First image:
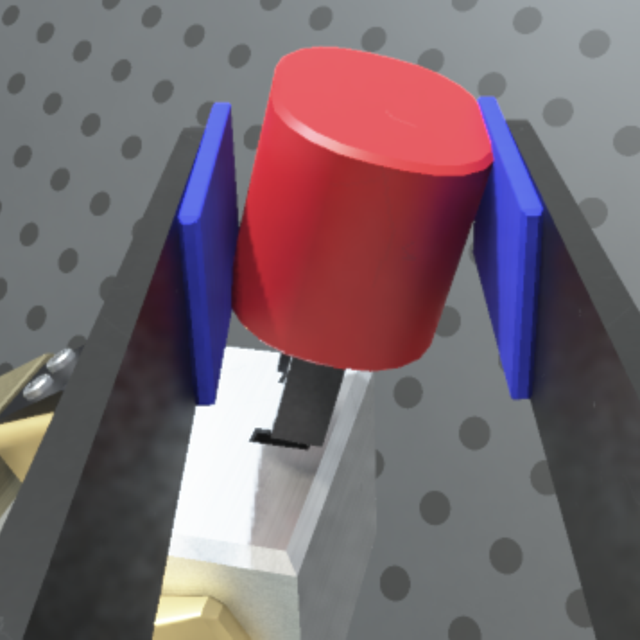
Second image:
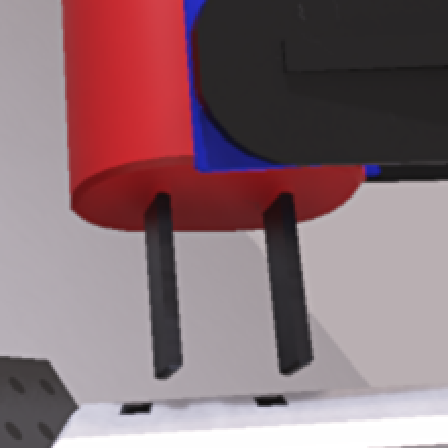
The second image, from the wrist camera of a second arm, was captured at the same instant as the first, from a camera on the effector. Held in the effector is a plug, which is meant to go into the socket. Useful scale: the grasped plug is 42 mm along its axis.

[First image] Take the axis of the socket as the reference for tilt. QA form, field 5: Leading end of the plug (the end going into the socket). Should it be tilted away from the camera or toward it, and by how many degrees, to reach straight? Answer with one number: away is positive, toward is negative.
-4°
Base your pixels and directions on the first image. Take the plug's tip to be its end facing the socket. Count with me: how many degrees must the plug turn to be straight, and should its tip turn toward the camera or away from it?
4 degrees, toward the camera.
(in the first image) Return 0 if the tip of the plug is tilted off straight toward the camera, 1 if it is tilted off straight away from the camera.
1
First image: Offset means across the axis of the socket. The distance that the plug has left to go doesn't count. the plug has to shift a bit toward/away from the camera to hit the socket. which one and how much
away, 3.3 mm
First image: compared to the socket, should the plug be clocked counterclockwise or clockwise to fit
clockwise
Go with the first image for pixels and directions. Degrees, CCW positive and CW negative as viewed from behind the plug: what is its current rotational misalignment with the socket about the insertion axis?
14°
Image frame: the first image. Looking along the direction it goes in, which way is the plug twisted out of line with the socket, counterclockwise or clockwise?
It's twisted 14° counterclockwise out of line.
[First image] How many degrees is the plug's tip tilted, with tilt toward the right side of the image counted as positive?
-15°
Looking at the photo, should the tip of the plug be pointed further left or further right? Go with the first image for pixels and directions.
It should be pointed further right.
